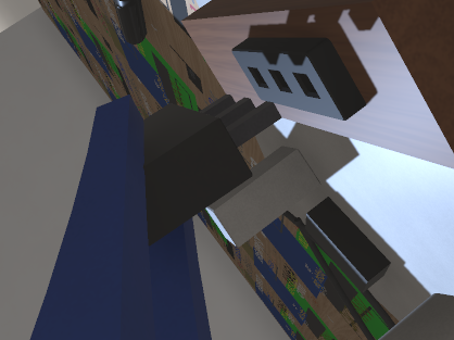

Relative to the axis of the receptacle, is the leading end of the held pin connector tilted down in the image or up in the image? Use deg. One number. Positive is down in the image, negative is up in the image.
2
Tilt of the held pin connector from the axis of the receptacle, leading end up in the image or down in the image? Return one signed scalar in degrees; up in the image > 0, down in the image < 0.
-2
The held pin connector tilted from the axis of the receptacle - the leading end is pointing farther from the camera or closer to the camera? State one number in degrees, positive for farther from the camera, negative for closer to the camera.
1
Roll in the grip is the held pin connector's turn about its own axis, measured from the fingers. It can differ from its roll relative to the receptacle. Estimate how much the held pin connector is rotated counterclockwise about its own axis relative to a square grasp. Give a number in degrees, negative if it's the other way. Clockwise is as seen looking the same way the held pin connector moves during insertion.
19
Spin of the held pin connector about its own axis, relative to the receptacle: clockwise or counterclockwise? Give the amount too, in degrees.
Counterclockwise, 2°
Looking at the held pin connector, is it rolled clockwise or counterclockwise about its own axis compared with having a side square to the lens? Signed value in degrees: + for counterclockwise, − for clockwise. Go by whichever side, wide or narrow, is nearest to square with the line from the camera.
-16
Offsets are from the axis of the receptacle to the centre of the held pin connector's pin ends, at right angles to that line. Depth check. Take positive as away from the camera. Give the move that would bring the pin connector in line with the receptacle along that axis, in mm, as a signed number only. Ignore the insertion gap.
+2.0
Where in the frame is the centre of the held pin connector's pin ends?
(251, 104)
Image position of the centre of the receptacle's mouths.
(279, 81)
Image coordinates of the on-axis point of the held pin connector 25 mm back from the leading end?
(156, 166)
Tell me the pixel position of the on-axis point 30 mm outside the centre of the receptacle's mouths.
(173, 157)
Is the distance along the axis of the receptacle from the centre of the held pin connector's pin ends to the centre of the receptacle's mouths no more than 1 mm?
No
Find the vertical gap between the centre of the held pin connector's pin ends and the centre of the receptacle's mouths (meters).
0.0092 m
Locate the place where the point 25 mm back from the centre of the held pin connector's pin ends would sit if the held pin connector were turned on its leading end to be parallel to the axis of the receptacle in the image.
(159, 170)
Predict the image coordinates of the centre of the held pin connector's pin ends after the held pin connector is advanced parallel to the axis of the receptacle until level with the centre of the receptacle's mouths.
(283, 81)
